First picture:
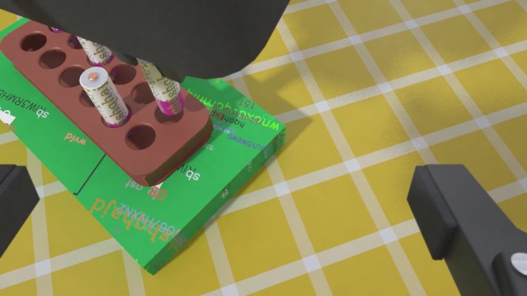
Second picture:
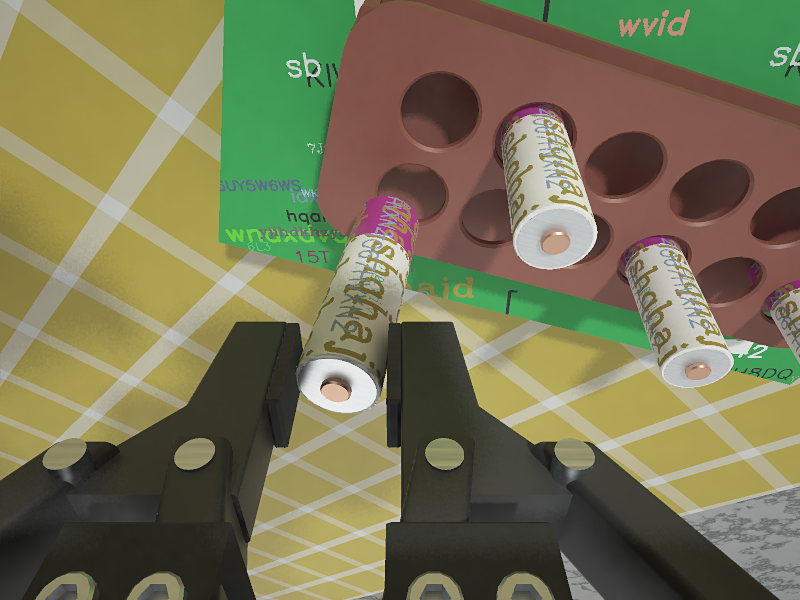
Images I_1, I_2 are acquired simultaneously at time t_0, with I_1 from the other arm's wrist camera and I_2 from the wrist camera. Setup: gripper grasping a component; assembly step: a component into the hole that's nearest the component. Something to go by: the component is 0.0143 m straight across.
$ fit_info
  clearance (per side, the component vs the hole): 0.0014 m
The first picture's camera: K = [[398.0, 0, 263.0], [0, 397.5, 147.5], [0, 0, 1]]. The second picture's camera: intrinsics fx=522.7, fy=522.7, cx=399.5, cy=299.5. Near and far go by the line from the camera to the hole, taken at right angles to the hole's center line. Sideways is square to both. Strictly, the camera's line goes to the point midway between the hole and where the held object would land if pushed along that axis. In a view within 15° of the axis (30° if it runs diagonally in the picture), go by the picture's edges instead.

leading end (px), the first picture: [172, 104]
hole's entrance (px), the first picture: [169, 112]
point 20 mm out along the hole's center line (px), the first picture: [161, 91]
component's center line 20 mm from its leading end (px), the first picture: [164, 85]
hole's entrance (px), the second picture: [411, 196]
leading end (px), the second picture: [388, 222]
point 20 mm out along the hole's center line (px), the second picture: [405, 247]
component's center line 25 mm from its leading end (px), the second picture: [367, 289]
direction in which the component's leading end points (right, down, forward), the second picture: [0.15, -0.64, 0.76]
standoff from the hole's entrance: 11.0 mm
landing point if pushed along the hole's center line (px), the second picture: [392, 195]
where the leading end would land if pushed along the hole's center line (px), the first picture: [176, 114]
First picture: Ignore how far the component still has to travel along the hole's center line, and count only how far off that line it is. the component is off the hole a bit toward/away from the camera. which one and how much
toward, 3.6 mm
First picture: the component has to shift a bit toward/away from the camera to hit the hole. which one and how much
away, 3.6 mm
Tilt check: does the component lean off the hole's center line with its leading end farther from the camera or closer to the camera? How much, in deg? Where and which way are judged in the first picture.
6 degrees farther
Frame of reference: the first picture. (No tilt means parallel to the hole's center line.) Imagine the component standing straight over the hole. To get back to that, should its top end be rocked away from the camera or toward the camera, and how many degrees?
Away from the camera, 6 degrees.
